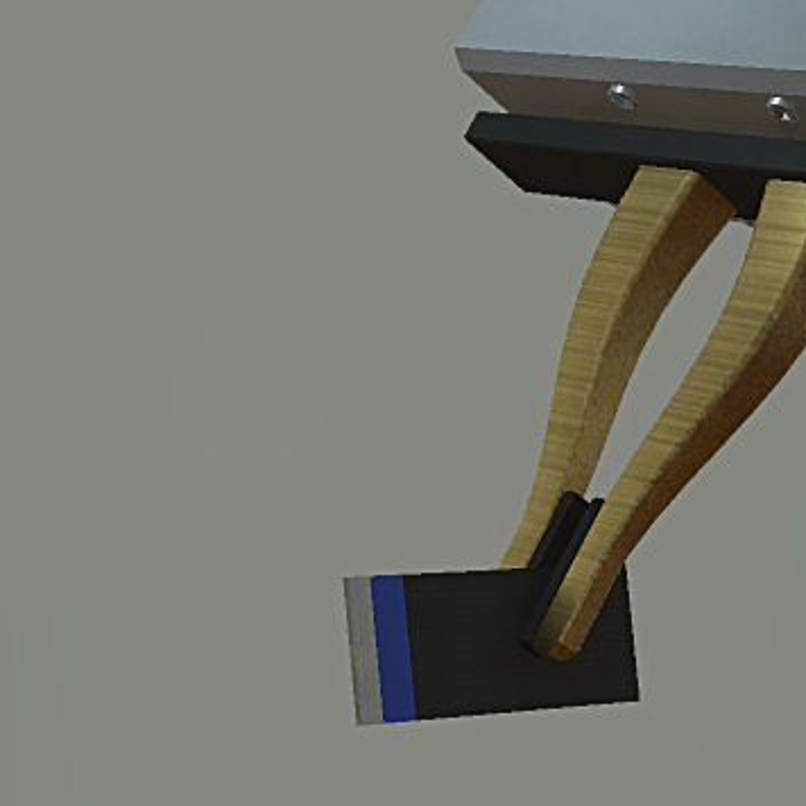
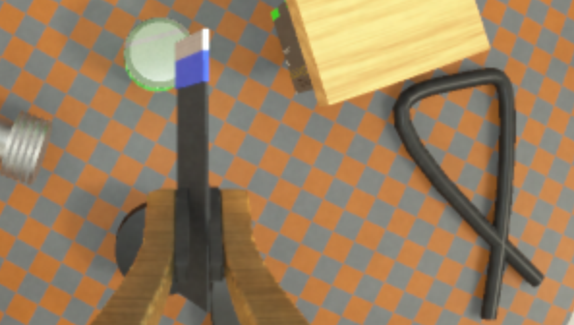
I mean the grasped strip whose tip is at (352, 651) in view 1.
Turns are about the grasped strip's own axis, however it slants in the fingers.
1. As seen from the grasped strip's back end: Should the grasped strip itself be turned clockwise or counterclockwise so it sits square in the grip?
Counterclockwise
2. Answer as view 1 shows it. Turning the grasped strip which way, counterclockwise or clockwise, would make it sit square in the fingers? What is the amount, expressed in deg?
16 degrees clockwise
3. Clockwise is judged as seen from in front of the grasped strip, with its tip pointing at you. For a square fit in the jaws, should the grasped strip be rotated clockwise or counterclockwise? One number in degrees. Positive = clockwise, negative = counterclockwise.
16
